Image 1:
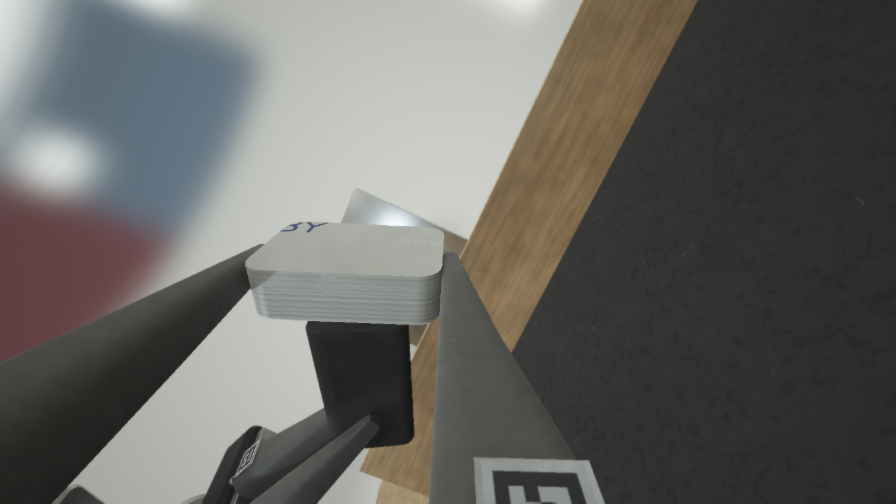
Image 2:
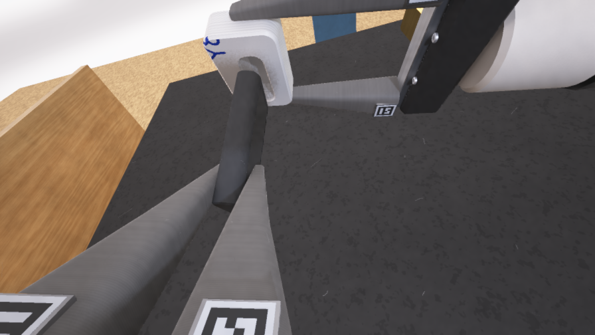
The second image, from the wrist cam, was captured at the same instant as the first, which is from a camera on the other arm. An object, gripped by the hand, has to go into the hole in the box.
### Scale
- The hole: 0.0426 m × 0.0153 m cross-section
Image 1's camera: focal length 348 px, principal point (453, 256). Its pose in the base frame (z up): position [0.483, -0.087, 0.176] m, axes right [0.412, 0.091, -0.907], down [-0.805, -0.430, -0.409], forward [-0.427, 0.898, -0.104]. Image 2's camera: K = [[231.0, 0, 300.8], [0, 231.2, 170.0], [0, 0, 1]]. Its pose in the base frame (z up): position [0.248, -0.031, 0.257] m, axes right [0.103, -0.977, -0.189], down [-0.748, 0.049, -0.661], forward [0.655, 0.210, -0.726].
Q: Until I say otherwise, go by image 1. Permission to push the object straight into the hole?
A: No. Tilt the object's rear end 2° left and 2° closer to the camera, pivoting on its tip. Twist it 7° counterclockwise, as seen from its rear end. Move the object 5 mm right and 1 mm closer to the camera. Then slide it straight in.

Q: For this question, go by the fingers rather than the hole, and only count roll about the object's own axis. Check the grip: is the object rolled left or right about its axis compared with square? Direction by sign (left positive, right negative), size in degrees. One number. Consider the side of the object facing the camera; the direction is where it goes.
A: 2
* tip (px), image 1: (358, 318)
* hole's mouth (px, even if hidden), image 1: (368, 294)
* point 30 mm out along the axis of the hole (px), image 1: (372, 352)
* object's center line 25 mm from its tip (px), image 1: (364, 362)
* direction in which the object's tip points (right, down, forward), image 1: [0.02, -0.88, -0.48]
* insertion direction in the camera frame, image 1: [0.05, -0.90, -0.44]
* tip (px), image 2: (254, 92)
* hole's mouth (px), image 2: (258, 82)
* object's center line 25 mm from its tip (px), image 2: (248, 125)
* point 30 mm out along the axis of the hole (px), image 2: (254, 119)
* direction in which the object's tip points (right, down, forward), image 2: [0.08, -0.95, 0.31]
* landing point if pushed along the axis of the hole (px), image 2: (256, 76)
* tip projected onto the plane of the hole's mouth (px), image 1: (355, 293)

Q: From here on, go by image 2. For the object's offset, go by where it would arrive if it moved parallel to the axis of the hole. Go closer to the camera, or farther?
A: Farther.
